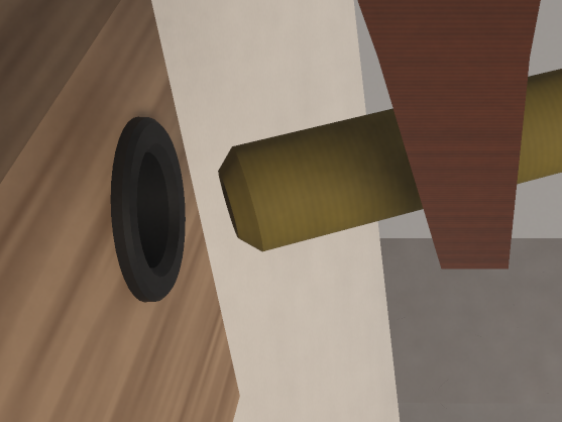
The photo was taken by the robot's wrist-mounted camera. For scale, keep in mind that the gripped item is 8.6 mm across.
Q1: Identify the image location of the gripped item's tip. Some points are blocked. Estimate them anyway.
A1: [228, 204]
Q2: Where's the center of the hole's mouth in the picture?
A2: [159, 210]
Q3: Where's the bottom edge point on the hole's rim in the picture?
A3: [161, 268]
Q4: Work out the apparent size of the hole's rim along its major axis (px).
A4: 115 px
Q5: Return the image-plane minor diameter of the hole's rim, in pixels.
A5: 37 px
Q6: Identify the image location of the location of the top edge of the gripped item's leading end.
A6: [218, 170]
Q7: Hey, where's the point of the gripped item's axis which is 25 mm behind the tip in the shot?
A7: [516, 132]
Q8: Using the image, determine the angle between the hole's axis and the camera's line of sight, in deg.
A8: 72°
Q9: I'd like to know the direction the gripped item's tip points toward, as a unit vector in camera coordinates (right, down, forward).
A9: [-0.92, 0.28, -0.27]
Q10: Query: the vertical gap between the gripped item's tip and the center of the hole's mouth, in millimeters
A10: 5 mm
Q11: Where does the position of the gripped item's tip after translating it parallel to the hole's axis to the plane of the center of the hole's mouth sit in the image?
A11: [162, 204]
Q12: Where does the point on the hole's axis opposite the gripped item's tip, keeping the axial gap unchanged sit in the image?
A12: [226, 210]
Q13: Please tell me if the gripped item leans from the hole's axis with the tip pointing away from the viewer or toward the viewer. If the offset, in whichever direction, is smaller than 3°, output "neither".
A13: Toward
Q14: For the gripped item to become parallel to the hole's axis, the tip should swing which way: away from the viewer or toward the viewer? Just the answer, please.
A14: Away
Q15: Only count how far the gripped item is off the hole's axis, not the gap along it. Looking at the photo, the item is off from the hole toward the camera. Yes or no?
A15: No
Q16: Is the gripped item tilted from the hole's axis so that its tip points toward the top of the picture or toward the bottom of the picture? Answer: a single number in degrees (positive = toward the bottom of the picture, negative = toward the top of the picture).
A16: 14
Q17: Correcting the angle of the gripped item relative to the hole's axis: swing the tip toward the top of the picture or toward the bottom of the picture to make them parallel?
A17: Up
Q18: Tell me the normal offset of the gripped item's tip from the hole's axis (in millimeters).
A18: 1 mm
